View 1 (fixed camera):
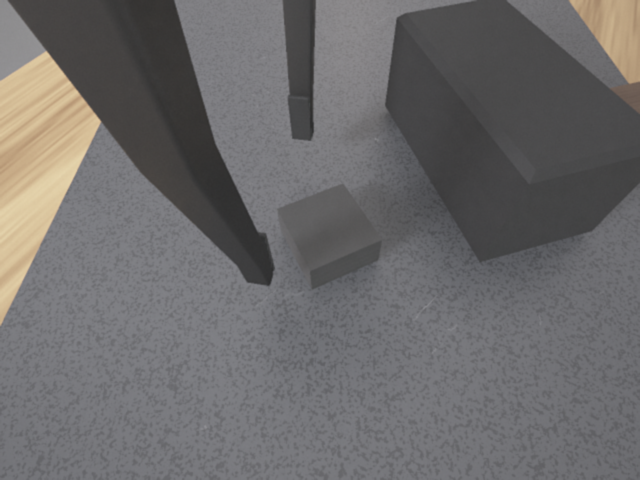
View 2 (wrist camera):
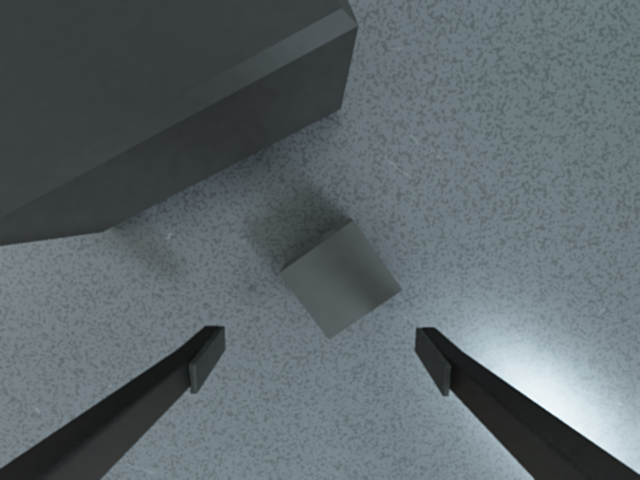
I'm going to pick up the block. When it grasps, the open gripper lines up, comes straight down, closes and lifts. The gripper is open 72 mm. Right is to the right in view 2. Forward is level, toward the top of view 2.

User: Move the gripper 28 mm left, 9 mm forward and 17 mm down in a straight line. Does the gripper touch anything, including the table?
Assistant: Yes
